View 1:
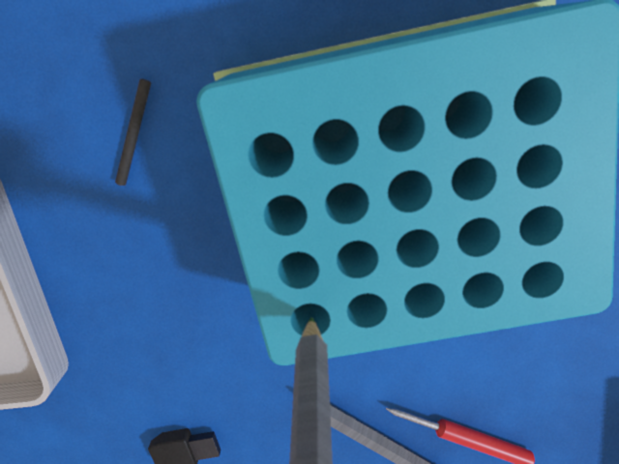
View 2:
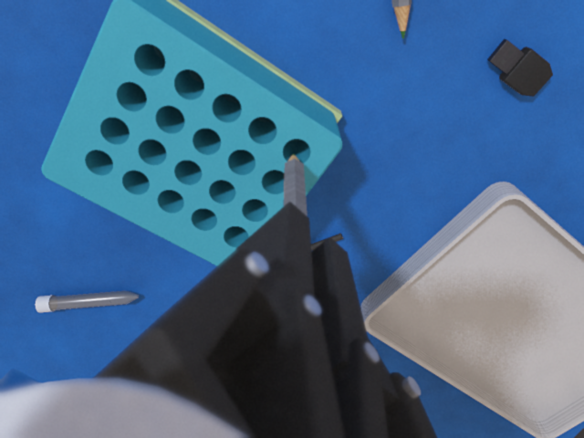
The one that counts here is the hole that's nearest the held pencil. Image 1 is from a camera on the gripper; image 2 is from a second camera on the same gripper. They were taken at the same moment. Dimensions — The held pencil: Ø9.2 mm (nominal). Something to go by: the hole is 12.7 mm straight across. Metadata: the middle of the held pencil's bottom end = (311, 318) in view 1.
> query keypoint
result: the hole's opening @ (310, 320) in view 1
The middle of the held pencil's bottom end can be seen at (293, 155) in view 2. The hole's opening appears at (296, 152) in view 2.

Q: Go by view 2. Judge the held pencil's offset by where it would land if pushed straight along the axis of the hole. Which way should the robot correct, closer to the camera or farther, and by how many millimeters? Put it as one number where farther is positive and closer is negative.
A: -0.9 mm
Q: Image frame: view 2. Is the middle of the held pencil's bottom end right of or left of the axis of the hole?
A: Left
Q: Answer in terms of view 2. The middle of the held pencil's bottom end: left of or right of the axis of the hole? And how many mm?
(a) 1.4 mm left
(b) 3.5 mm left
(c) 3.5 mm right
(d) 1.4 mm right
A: a
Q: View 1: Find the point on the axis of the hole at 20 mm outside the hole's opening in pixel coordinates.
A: (310, 359)
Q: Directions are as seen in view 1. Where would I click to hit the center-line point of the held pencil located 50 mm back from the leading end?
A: (310, 442)
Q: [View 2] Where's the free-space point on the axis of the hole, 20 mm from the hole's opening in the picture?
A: (297, 169)
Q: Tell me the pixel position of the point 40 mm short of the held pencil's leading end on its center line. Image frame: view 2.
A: (294, 195)
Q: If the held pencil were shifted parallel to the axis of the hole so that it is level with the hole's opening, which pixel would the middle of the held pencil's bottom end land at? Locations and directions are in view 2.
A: (293, 153)
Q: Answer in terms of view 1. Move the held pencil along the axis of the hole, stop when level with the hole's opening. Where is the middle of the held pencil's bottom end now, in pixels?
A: (311, 316)
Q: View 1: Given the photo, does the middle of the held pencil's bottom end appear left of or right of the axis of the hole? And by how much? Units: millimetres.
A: Right, 0.3 mm
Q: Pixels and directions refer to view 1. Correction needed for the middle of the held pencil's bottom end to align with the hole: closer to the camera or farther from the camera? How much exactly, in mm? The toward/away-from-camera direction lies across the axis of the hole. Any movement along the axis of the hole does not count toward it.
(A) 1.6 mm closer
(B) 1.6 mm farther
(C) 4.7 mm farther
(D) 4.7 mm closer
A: B
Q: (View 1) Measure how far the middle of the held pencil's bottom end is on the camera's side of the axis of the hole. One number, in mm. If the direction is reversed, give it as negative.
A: 1.6
